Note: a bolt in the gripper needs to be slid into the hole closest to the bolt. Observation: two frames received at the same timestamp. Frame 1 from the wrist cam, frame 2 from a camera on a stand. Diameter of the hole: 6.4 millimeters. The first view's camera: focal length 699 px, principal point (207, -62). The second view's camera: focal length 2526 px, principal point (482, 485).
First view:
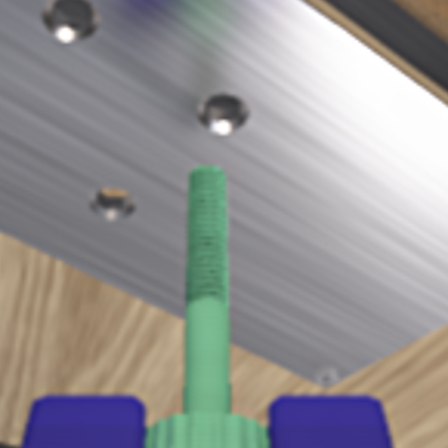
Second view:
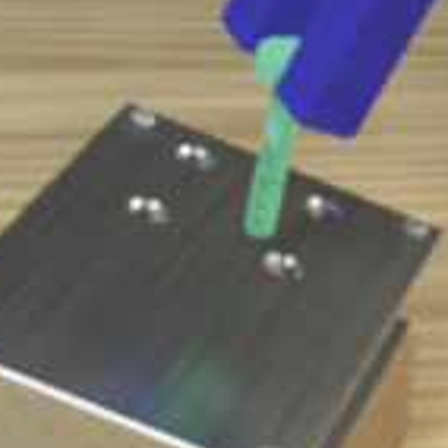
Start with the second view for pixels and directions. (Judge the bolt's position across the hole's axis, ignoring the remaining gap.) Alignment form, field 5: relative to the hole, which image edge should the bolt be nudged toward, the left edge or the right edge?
Right edge
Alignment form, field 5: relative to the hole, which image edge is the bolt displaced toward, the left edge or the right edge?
Left edge
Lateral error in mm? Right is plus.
-6.8 mm
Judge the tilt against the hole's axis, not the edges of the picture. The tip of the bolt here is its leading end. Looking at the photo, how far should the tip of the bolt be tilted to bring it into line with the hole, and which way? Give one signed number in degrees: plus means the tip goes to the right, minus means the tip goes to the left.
-5°
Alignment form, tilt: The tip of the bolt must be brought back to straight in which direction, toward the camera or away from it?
The tip must be brought back 3° toward the camera.
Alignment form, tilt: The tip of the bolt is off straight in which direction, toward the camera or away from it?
The tip is off straight by 3° away from the camera.
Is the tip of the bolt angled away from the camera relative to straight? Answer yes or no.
yes
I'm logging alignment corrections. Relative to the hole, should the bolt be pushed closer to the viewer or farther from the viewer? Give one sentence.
It should be pushed farther from the viewer.
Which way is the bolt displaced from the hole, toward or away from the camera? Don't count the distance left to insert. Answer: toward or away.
toward
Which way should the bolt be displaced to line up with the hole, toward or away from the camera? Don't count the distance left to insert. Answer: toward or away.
away
